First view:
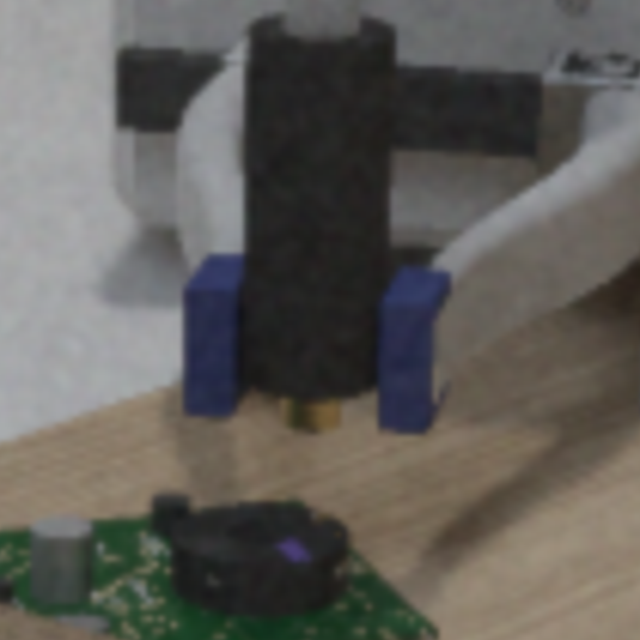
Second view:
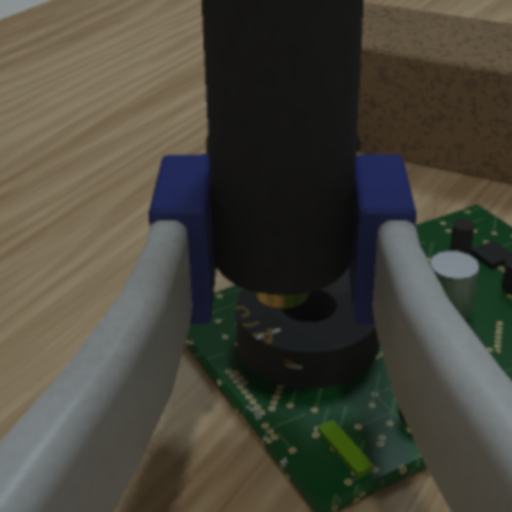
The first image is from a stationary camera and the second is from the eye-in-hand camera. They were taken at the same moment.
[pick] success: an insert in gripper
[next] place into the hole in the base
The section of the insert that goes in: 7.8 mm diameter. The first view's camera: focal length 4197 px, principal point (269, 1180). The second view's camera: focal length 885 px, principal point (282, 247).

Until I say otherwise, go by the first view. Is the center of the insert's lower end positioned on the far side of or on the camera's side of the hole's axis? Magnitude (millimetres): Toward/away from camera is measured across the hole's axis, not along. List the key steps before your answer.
The first view: tip at (311, 423), hole at (261, 532)
The second view: tip at (282, 291), hole at (308, 304)
Let g be the gap along the axis, d the offset away from the first view's camera, and s the offset to the right in the first view
s ≈ 6.1 mm
In the first view it looks 14.0 mm out along the axis: 0.94 g + 0.35 d = 14.0
In the second view it looks 1.7 mm out along the axis: 0.8 g - 0.59 d - 0.13 s = 1.7
Solving: g = 10.9 mm, d = 10.6 mm
So: 10.6 mm to the far side
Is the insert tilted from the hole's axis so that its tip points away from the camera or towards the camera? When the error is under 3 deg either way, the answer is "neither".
neither
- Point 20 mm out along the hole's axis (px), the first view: (264, 382)
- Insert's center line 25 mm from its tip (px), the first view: (316, 233)
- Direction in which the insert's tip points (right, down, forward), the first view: [-0.02, 0.87, 0.49]
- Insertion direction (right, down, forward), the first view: [-0.02, 0.87, 0.49]
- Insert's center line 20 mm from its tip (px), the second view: (282, 163)
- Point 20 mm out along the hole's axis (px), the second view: (311, 193)
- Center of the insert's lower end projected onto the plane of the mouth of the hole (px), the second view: (282, 353)
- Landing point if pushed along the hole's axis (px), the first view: (309, 504)
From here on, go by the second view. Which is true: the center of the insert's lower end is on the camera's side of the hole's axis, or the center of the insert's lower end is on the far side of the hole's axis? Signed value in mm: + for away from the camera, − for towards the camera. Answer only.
-11.7
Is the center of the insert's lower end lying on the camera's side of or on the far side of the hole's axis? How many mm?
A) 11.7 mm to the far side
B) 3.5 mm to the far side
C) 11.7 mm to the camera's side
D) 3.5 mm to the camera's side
C
